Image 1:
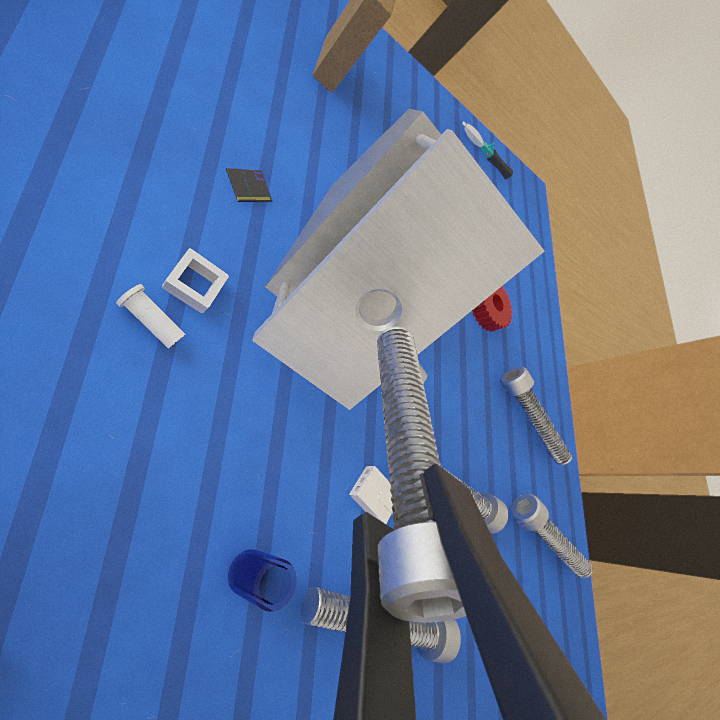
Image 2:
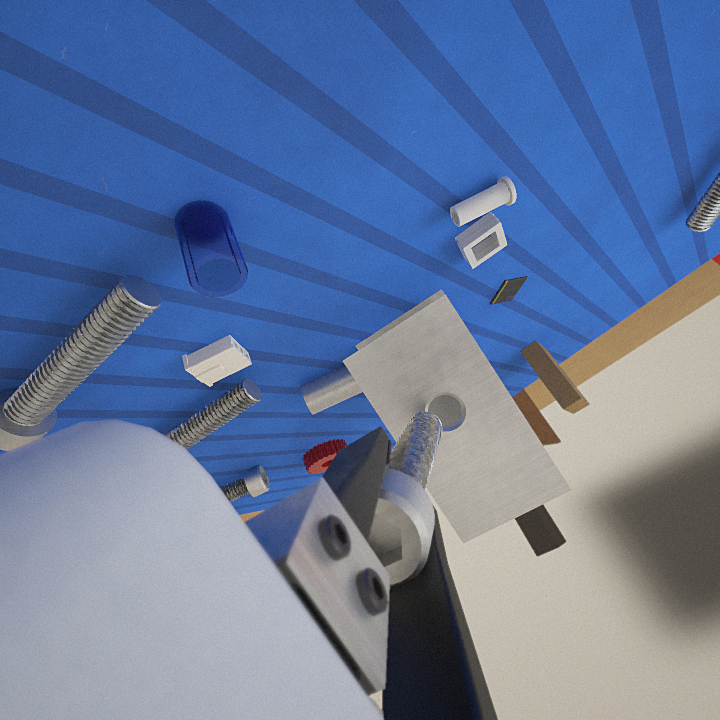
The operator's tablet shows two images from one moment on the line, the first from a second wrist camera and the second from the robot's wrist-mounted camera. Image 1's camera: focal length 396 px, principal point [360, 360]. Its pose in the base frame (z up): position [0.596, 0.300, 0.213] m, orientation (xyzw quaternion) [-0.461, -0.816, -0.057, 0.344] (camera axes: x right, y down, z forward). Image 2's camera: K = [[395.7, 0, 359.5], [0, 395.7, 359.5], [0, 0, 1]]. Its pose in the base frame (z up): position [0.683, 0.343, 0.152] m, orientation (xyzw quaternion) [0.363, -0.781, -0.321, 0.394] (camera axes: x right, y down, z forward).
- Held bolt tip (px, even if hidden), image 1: [395, 340]
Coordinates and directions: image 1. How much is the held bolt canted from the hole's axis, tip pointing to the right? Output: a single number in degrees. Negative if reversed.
+2
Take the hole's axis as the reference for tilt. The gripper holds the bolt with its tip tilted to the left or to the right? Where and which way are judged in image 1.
The tip is tilted to the right.
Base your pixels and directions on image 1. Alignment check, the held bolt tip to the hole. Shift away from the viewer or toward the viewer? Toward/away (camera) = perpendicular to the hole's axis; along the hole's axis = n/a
Toward
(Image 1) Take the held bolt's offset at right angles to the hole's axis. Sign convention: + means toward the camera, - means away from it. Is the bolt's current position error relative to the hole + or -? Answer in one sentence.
The error is -.
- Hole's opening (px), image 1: [378, 310]
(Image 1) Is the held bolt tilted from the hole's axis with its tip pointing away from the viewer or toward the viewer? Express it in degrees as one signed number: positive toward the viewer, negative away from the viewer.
+7
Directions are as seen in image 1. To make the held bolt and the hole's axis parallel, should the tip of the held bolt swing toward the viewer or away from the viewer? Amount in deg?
Away, 7 degrees
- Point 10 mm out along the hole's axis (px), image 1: [380, 321]
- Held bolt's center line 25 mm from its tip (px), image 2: [418, 443]
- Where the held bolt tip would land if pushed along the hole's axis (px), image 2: [425, 419]
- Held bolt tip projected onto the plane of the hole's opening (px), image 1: [392, 327]
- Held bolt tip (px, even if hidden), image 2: [425, 427]
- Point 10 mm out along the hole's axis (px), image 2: [446, 418]
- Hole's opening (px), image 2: [445, 412]
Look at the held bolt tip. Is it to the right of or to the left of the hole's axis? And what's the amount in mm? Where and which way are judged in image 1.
Right, 4.5 mm
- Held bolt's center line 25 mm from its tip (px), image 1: [401, 382]
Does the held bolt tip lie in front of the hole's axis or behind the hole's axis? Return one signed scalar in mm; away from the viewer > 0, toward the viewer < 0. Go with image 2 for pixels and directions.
+3.3
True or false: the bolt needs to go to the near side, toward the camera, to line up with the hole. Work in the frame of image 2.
True
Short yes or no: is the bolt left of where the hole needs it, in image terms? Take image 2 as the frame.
Yes
